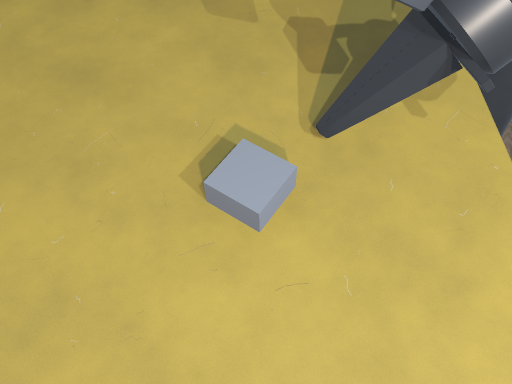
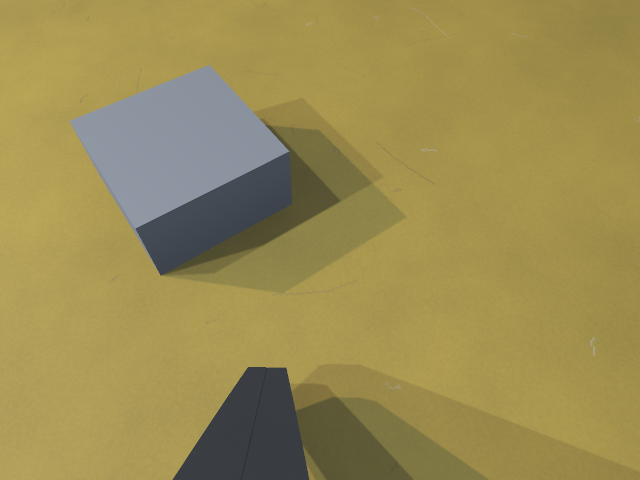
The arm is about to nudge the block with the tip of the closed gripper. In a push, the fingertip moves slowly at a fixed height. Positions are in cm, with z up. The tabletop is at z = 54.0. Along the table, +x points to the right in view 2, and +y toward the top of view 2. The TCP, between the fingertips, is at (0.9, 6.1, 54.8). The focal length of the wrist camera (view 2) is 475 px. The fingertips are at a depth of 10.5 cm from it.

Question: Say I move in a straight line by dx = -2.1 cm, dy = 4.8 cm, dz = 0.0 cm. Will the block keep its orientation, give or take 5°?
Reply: Yes

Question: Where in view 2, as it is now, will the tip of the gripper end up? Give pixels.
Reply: (203, 211)
